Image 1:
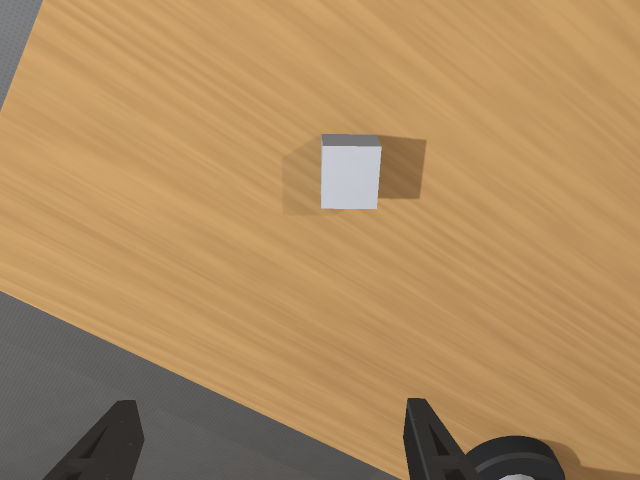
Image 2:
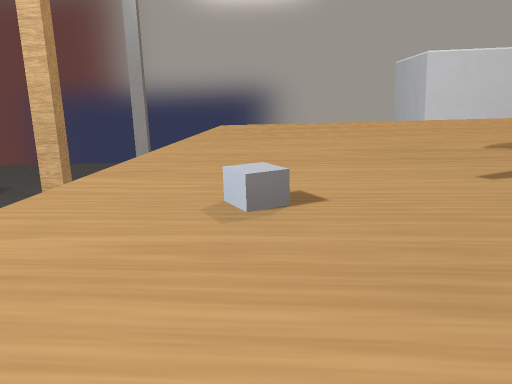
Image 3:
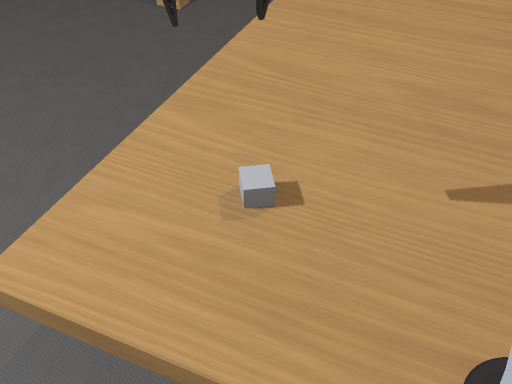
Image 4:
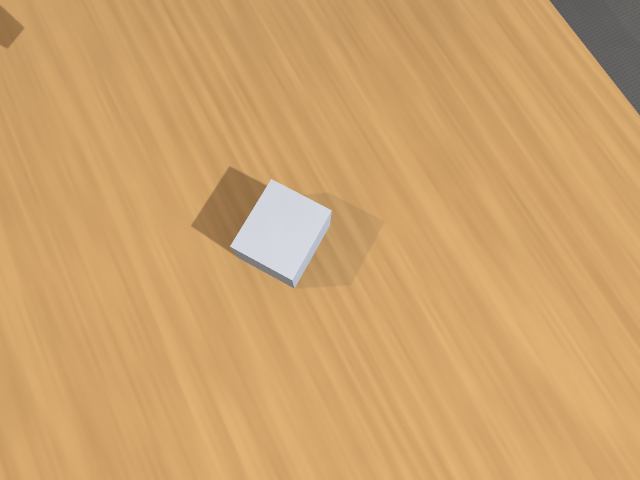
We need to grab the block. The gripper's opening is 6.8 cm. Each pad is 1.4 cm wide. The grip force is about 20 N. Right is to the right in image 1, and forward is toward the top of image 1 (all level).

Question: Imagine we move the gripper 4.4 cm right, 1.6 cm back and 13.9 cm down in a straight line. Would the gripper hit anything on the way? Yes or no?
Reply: No
